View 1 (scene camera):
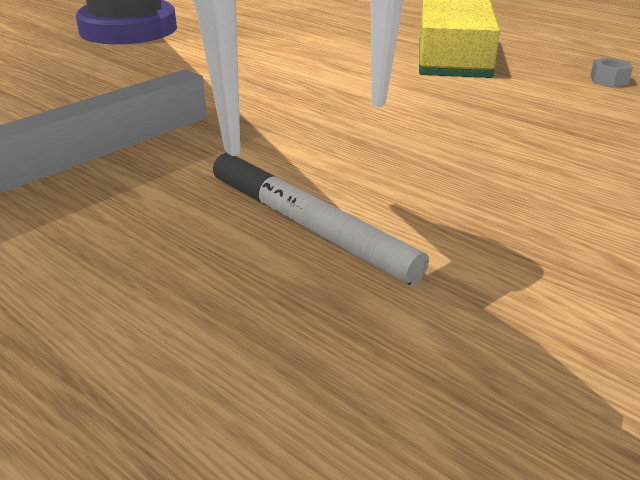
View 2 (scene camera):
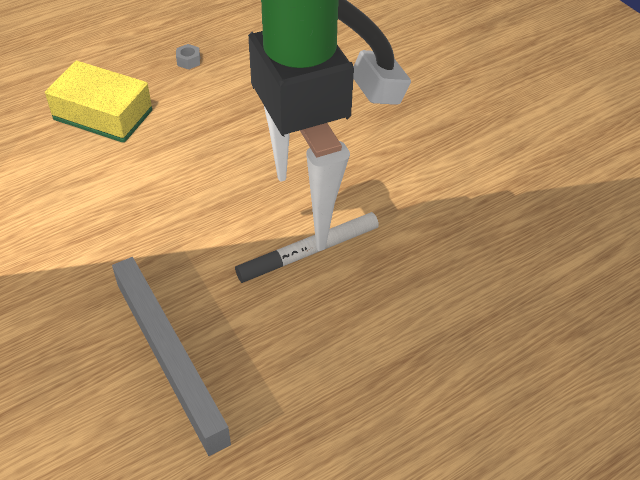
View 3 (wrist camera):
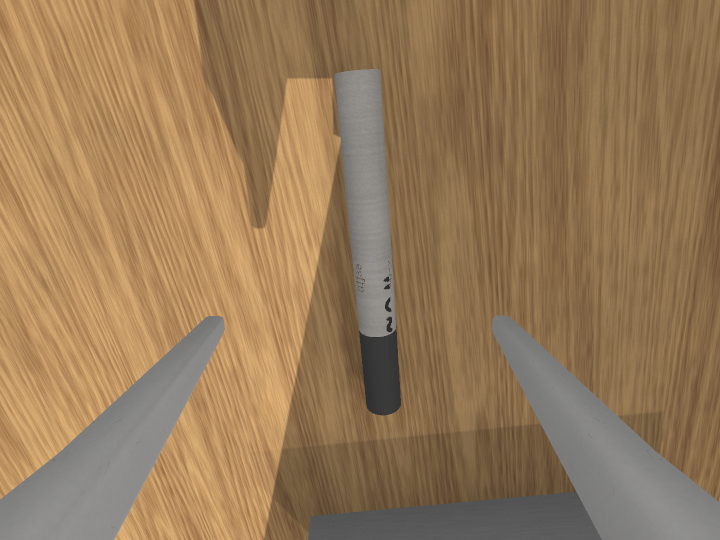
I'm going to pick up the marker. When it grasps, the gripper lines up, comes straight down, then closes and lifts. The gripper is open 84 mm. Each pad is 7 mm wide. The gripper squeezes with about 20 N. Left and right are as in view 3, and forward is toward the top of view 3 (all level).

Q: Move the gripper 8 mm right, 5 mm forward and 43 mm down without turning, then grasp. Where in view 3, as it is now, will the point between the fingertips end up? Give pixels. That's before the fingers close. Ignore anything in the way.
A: (378, 262)

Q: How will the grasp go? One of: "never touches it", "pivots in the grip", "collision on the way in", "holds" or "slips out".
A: holds
